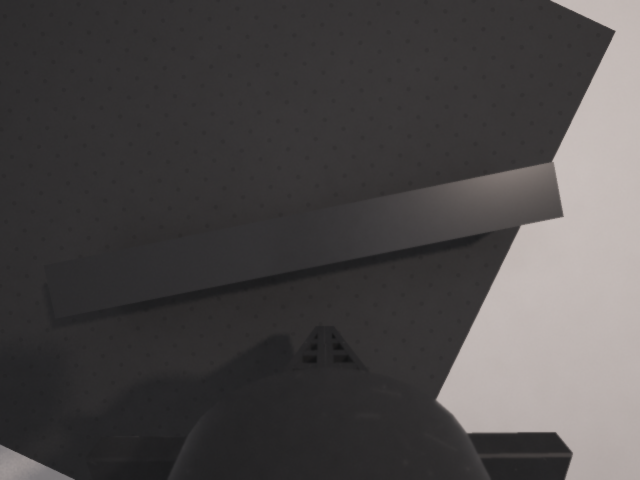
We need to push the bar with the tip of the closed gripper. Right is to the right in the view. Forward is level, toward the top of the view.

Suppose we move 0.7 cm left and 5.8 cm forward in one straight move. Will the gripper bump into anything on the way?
Yes.
